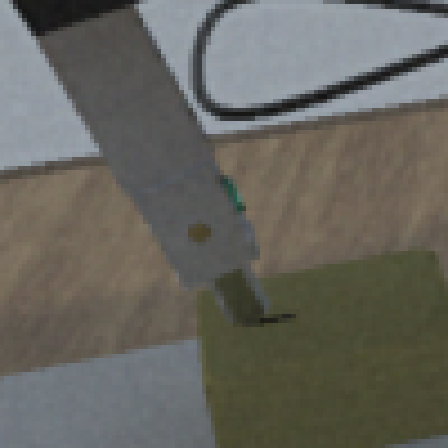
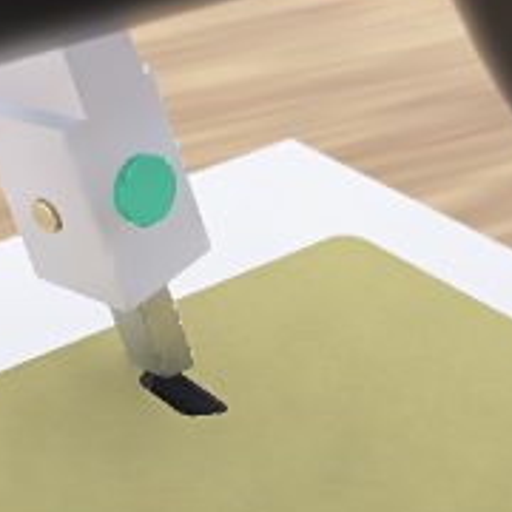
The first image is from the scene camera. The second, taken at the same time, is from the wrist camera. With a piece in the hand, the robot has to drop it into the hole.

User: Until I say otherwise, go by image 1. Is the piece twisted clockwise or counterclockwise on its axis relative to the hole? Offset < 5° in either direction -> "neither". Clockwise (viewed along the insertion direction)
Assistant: neither
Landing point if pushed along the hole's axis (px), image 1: [252, 322]
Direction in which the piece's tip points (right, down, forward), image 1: [0.30, 0.76, 0.58]
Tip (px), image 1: [250, 315]
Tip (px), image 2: [158, 362]
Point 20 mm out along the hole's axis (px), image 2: [212, 121]
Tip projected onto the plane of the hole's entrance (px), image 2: [156, 373]
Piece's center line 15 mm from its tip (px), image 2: [89, 172]
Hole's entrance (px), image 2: [178, 391]
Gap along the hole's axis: 0.8 mm
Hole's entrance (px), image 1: [271, 319]
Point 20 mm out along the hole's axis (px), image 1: [234, 151]
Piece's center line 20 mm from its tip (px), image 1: [172, 176]
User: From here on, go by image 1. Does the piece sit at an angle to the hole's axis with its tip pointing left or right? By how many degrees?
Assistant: 15° right
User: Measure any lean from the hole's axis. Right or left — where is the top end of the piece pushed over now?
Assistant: It is pushed over to the left.
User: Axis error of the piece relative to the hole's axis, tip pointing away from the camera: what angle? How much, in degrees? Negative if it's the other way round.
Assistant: 17
